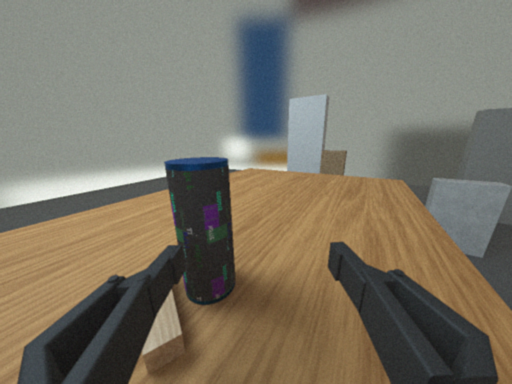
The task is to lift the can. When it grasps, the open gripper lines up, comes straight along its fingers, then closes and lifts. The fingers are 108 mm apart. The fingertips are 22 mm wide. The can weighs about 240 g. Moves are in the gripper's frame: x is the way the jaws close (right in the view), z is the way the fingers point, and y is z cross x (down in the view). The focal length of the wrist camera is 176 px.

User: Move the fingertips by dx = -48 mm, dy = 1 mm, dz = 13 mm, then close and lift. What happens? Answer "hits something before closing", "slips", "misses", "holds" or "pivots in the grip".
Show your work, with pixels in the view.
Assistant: Open fingertips: [131, 250] and [263, 247]
Their height above the table: 66 mm
Way in: clear.
Between the pads: nothing. They close 5 mm short of it.
Answer: misses
